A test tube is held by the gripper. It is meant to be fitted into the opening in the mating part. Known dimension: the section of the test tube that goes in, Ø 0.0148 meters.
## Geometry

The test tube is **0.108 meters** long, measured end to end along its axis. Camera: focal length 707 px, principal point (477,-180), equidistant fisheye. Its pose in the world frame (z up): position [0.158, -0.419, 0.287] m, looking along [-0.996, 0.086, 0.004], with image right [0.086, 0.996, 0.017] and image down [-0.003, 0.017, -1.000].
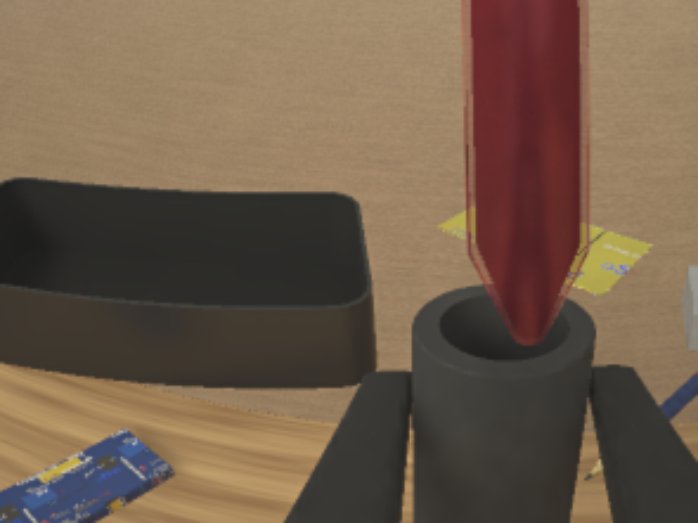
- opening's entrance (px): (504,325)
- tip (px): (528,338)
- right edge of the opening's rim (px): (569,327)
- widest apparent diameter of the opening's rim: 131 px
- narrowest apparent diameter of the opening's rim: 67 px
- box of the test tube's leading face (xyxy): [514, 331, 543, 345]
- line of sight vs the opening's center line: 56.3 deg
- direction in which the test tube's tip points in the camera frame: [0.02, 0.98, -0.20]
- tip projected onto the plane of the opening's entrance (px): (526,373)
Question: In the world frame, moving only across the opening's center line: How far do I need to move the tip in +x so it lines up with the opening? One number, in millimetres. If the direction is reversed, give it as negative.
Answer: -12.2
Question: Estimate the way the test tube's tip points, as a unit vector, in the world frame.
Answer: [0.20, 0.02, -0.98]
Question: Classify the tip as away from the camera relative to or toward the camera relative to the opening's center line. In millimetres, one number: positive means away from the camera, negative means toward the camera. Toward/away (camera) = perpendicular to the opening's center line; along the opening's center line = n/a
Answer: -11.9
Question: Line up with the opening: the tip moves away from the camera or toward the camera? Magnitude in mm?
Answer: away, 11.9 mm
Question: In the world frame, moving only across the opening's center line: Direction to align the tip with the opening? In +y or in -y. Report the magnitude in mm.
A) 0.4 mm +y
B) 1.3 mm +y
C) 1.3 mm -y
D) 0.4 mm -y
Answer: C
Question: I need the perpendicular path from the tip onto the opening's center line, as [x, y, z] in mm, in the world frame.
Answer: [-12.2, -1.3, -1.4]
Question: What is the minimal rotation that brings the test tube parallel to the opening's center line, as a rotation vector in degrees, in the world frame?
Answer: [-3, 5, 0]
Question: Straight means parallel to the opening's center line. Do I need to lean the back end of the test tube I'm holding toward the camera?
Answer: Yes.
